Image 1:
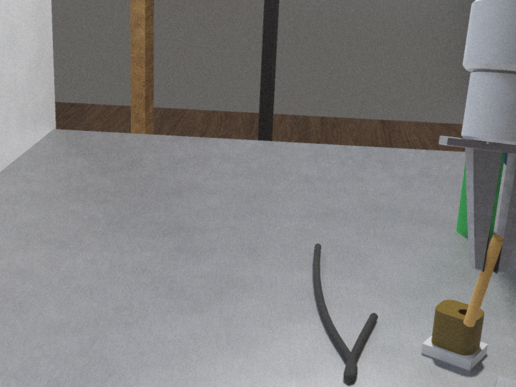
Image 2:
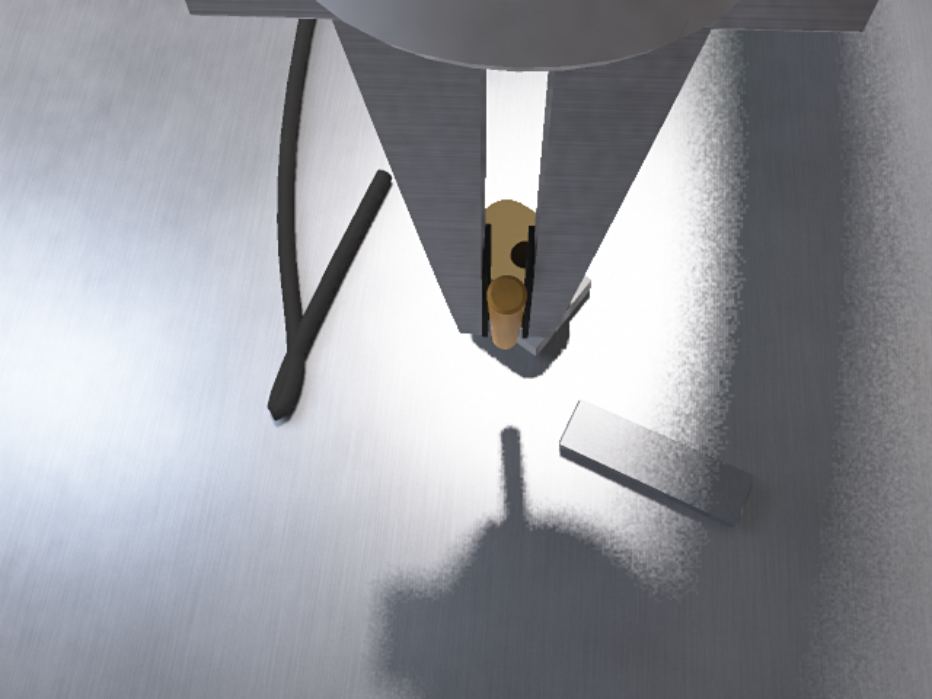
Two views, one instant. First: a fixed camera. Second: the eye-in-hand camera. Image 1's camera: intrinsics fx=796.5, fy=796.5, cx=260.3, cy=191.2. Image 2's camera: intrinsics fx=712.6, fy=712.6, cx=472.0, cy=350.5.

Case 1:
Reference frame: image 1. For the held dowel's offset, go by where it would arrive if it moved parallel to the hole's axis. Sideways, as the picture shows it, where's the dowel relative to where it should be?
Too far right
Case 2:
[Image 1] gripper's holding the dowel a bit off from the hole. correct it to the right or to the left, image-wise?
to the left
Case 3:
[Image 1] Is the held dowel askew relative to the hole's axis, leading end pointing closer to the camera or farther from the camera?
farther
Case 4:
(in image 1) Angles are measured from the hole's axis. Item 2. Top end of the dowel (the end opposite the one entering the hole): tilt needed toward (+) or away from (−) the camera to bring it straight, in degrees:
-12°
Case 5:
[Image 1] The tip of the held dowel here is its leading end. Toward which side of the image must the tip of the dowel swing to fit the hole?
Right
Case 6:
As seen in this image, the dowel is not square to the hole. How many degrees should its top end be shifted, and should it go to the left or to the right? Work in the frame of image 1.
8 degrees, to the left
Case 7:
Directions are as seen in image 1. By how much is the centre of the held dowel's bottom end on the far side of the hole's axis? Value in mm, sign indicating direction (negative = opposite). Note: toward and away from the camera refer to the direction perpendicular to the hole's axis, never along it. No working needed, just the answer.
-31.2
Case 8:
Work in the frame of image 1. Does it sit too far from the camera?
No.
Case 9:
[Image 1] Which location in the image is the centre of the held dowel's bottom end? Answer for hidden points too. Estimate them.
(468, 324)
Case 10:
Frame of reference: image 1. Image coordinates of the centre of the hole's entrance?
(465, 312)
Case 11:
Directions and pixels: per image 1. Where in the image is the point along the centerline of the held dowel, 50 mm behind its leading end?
(487, 270)
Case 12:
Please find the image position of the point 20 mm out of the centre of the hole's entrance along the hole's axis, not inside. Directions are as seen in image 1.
(468, 288)
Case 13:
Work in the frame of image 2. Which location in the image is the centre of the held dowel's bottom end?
(505, 336)
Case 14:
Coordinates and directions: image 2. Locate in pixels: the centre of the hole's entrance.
(525, 254)
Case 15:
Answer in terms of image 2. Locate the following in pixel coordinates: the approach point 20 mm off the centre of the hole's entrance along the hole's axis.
(523, 224)
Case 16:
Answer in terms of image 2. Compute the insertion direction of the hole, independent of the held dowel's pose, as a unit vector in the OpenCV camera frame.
[0.11, 0.33, 0.94]
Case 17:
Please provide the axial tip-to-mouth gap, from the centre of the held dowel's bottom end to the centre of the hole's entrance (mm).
5.7 mm
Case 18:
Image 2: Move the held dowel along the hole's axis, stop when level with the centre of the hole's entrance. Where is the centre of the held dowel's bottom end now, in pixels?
(506, 342)
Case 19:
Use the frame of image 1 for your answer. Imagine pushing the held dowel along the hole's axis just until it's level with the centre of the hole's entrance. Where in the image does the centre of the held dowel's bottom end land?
(467, 331)
